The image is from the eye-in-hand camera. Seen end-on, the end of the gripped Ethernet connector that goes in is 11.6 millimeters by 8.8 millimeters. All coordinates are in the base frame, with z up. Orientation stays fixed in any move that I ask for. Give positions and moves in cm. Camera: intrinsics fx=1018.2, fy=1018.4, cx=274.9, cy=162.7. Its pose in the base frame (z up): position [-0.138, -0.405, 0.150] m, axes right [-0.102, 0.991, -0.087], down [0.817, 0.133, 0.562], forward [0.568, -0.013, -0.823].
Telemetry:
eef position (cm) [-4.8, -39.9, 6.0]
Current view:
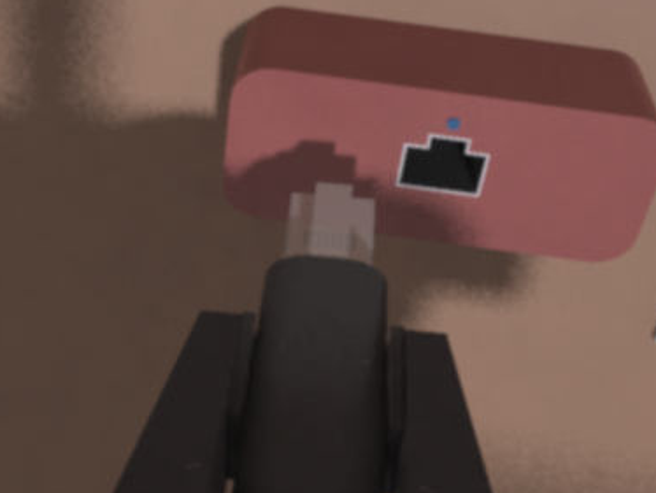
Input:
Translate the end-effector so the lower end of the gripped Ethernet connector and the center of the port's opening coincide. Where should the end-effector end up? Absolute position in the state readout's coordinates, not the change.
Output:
[-4.9, -38.3, 4.6]
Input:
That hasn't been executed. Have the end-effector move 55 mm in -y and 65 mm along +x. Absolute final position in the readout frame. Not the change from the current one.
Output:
[1.7, -45.4, 6.0]
